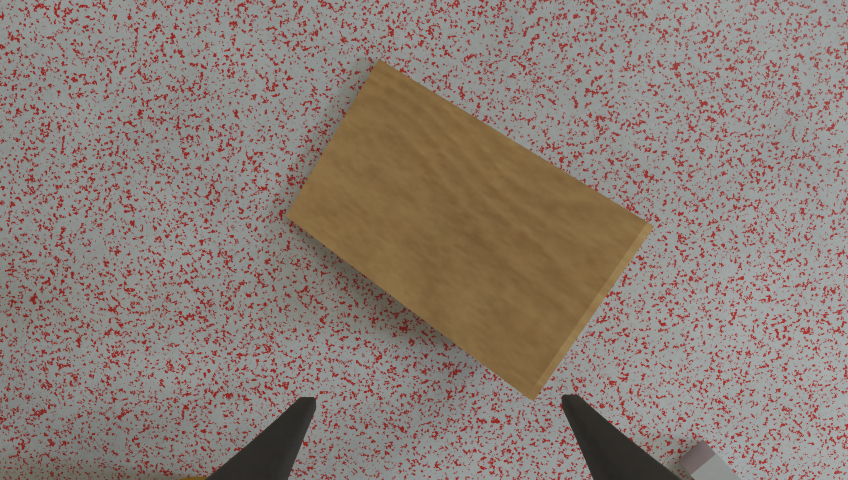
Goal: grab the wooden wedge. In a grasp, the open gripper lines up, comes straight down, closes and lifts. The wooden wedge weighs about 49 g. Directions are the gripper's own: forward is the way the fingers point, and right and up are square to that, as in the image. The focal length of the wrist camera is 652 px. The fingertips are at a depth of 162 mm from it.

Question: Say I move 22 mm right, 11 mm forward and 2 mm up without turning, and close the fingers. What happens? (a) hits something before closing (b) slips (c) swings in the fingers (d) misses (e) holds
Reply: b

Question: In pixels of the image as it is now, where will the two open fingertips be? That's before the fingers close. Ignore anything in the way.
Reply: (406, 377) and (637, 375)
